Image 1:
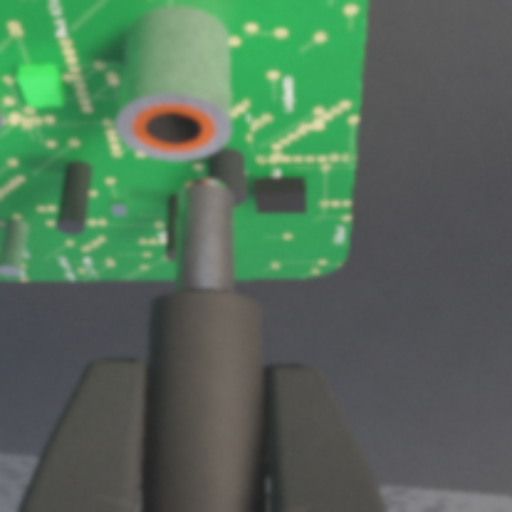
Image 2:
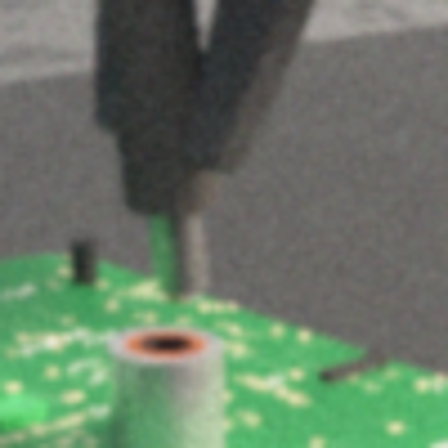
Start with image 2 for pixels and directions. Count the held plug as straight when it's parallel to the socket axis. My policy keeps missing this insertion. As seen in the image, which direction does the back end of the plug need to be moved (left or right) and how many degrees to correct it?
Right, 6 degrees

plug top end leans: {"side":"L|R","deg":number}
{"side":"L","deg":6}

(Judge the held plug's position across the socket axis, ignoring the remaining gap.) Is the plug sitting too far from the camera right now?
No

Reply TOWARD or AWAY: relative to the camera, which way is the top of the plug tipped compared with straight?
TOWARD

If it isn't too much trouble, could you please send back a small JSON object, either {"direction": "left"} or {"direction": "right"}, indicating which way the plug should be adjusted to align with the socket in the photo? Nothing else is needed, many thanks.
{"direction": "left"}

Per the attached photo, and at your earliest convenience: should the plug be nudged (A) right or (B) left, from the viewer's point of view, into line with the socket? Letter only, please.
B
